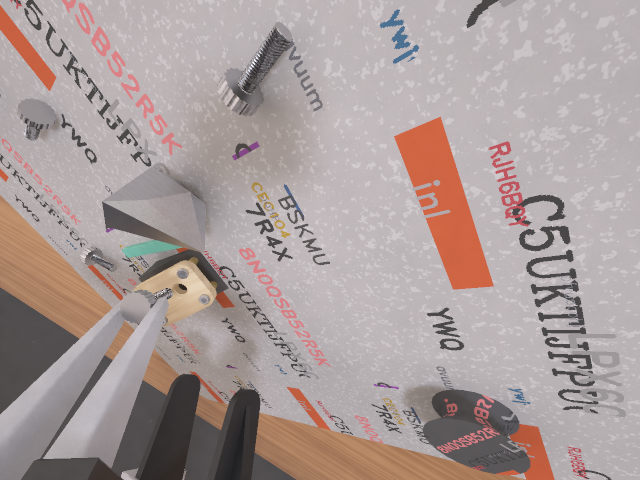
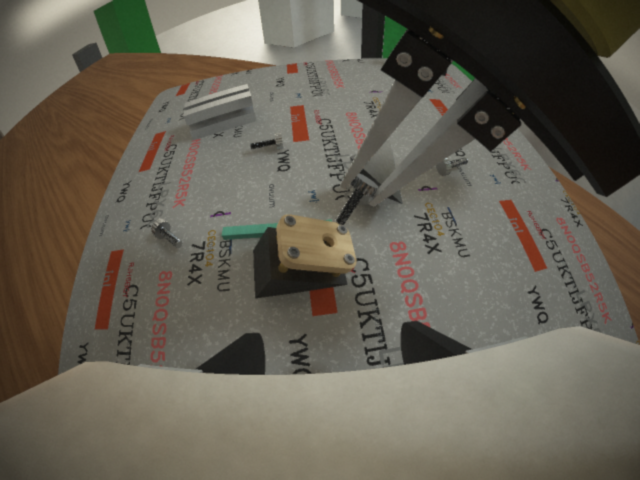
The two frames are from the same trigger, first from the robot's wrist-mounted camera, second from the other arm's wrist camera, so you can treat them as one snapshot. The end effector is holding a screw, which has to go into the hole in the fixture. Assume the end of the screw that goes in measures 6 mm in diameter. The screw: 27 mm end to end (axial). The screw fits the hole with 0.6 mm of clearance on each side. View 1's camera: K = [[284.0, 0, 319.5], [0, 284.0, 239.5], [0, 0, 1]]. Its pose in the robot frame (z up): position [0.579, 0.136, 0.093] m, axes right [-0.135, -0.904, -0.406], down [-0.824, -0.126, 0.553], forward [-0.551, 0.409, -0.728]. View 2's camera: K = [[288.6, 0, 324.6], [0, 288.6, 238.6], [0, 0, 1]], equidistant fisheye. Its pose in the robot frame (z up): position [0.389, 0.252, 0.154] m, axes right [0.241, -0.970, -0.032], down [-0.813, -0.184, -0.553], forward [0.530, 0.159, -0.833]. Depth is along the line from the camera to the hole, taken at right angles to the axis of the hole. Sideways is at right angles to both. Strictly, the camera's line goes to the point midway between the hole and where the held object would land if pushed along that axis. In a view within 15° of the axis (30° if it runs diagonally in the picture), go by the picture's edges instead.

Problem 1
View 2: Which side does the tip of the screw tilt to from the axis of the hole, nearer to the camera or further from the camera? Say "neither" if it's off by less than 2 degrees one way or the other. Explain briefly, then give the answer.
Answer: If it were straight, the screw would be seen about 50° from end-on
It's seen about 69° from end-on
Its rear end leans 69 - 50 = 19° further from the camera, so its tip points nearer to the camera
Answer: Nearer

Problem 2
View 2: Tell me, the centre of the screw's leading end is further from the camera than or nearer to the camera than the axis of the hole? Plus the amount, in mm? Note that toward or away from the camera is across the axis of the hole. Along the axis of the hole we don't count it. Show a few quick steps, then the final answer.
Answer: View 2: tip at [339, 222], hole at [329, 240]
View 1: tip at [168, 293], hole at [180, 290]
Let g be the gap along the axis, d the offset away from view 2's camera, and s the offset to the right in view 2
s ≈ -2.0 mm
In view 2 it looks 10.6 mm out along the axis: 0.71 g + 0.7 d + 0.01 s = 10.6
In view 1 it looks 4.5 mm out along the axis: 0.65 g - 0.66 d - 0.38 s = 4.5
Solving: g = 10.4 mm, d = 4.6 mm
Answer: Further, 4.6 mm

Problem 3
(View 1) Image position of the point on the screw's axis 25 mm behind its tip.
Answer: [138, 306]

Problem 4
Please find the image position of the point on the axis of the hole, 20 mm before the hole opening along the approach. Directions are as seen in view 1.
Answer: [163, 311]

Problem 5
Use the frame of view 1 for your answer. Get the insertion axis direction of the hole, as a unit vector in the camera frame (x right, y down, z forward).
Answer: [-0.01, -0.39, 0.92]

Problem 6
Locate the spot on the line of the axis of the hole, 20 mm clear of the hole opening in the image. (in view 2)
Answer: [347, 218]

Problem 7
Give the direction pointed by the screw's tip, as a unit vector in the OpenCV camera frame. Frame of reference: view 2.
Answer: [-0.49, 0.76, 0.43]

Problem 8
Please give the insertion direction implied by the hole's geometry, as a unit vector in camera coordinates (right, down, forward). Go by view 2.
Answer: [-0.44, 0.56, 0.70]

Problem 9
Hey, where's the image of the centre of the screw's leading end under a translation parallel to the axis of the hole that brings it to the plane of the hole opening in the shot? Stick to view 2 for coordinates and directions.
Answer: [330, 233]

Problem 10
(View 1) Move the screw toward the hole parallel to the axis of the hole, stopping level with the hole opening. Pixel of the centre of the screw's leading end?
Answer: [176, 283]

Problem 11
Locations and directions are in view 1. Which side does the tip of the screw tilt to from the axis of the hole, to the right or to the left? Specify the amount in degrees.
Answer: Right, 14 degrees
